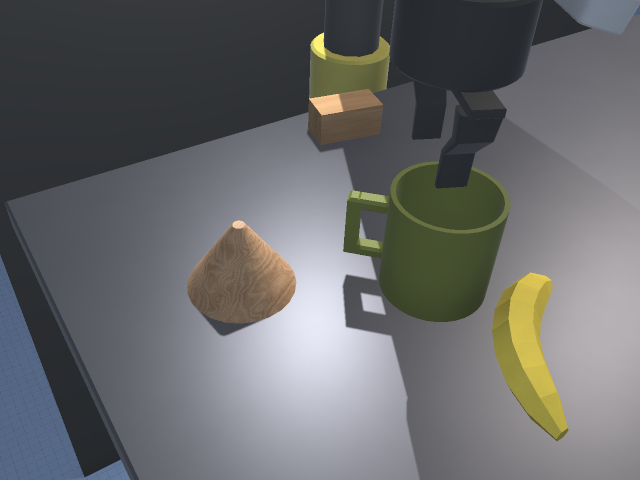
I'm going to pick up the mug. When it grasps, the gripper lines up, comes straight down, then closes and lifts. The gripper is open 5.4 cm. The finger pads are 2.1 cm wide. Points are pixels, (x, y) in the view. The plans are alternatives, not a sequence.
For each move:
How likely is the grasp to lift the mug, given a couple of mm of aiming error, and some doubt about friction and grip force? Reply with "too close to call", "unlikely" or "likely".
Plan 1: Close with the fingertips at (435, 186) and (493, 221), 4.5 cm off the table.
unlikely
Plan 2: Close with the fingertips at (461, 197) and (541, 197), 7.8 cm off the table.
too close to call
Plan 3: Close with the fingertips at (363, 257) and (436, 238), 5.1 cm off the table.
likely
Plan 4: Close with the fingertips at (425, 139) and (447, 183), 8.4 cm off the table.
unlikely
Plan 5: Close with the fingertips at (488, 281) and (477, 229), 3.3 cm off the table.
unlikely
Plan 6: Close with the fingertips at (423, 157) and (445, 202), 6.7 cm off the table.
likely
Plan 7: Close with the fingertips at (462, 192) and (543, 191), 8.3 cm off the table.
unlikely
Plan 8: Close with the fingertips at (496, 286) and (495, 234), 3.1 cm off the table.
unlikely
